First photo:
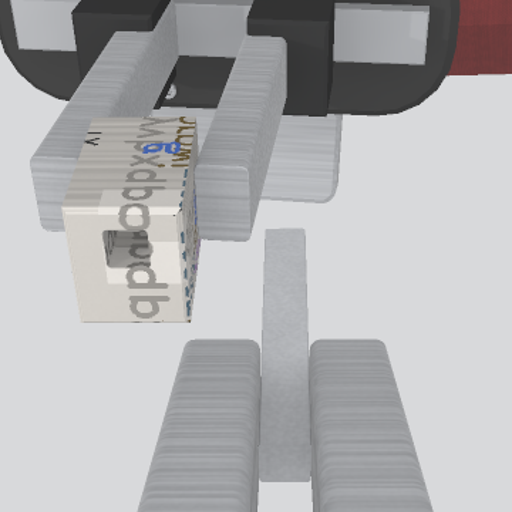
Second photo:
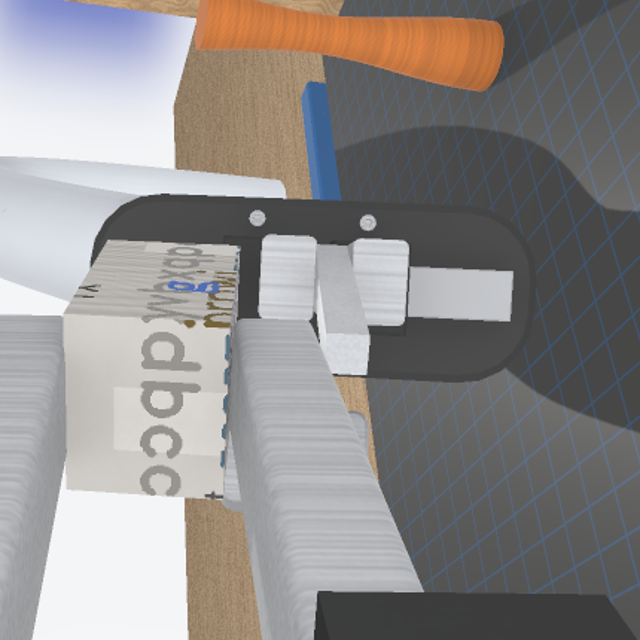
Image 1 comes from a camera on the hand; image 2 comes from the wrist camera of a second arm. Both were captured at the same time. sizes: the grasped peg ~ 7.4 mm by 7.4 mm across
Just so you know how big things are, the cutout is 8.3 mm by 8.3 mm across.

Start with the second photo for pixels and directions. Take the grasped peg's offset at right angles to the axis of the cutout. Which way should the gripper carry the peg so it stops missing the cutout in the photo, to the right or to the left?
It should carry it to the left.
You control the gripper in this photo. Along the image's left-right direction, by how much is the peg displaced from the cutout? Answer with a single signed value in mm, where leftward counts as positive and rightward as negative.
-29.7 mm
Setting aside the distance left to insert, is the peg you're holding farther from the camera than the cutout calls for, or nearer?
Farther
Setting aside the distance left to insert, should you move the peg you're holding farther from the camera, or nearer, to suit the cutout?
Nearer
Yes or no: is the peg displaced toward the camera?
No
